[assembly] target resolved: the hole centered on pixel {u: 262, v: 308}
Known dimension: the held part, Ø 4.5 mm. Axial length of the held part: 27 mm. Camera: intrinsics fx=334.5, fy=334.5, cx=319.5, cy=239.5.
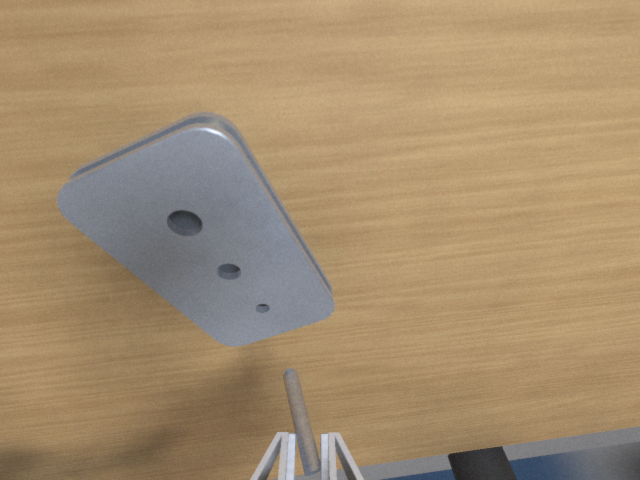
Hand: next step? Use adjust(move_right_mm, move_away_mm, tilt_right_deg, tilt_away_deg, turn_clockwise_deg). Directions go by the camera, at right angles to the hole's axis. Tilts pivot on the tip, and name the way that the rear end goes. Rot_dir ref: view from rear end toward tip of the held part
adjust(-8.3, 0.9, -11, -3, 0)

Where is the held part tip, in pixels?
(288, 369)

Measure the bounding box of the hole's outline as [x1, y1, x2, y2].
[254, 303, 269, 312]

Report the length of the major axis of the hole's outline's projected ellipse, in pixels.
15

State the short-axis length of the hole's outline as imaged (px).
9

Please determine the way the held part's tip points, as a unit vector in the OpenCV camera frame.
[-0.29, -0.70, 0.65]

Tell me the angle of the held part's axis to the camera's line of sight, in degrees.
68

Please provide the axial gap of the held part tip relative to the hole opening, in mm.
23.4

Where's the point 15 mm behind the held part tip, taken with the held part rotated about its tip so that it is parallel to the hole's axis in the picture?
(291, 422)

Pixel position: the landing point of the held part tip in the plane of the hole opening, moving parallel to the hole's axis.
(285, 305)
